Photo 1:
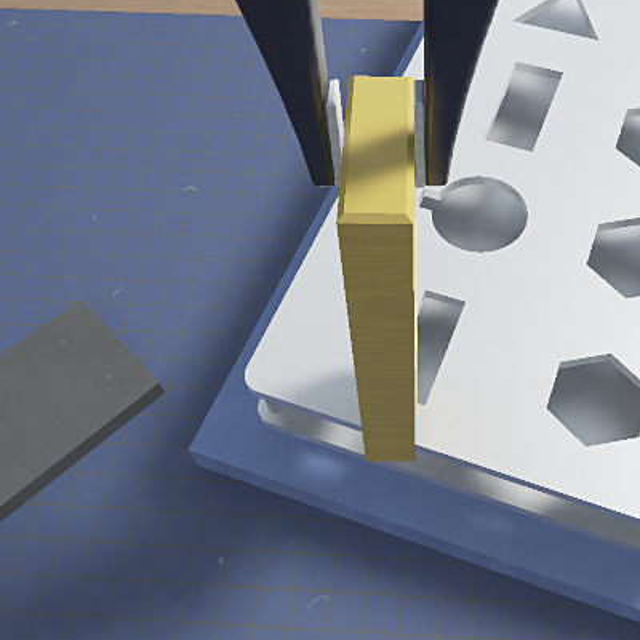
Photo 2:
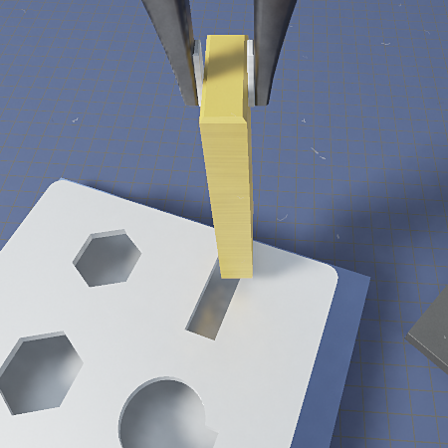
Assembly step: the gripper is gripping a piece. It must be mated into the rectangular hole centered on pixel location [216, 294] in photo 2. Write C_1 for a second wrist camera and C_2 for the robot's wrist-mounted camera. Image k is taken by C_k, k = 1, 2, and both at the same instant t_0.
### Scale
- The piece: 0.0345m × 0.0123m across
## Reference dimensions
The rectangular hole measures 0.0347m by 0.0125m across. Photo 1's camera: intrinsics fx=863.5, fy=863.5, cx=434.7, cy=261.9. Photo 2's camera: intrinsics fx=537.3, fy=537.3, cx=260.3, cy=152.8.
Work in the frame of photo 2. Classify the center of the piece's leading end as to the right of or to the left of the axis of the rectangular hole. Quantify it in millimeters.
Right, 9.9 mm
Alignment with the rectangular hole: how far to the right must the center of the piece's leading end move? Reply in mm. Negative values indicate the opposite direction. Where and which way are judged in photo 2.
-9.9
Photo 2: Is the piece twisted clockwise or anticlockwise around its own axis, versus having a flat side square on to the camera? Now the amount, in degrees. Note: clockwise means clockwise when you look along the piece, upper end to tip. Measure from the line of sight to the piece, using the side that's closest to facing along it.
Clockwise, 5 degrees
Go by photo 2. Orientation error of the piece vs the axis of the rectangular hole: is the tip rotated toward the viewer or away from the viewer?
Away
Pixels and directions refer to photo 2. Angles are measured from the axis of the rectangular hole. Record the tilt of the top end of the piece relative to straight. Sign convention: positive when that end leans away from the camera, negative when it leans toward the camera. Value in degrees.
-2°
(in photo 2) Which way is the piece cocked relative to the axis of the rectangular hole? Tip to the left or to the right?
Right
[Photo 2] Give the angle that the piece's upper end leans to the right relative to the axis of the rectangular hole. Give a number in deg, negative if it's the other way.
-2
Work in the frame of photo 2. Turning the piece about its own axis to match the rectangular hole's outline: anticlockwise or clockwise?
Clockwise
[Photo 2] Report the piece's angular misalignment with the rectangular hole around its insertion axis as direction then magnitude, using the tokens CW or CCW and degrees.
CCW 20
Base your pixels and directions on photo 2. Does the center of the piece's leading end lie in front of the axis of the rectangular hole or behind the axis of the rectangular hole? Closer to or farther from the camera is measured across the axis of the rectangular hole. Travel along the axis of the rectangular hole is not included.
Behind
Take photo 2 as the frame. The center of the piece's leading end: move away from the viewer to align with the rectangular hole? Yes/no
No
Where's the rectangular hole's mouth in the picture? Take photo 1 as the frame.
[425, 345]
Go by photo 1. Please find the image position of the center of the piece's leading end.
[392, 401]
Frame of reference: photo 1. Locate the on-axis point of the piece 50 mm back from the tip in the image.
[386, 291]
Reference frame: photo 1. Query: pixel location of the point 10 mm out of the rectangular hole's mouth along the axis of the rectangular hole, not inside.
[424, 327]
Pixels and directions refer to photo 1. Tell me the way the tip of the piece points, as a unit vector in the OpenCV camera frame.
[-0.01, 0.59, 0.80]
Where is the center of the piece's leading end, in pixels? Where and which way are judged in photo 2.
[238, 240]
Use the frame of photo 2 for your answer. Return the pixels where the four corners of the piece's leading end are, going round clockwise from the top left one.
[227, 207], [250, 207], [249, 276], [224, 276]
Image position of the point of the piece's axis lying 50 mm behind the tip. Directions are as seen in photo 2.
[232, 169]
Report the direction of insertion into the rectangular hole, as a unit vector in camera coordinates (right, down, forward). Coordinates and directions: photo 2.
[-0.02, 0.64, 0.77]
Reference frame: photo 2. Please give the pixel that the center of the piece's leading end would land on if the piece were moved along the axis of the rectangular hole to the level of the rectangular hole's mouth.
[238, 249]
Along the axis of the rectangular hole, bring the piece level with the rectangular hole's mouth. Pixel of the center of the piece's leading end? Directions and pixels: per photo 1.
[394, 413]
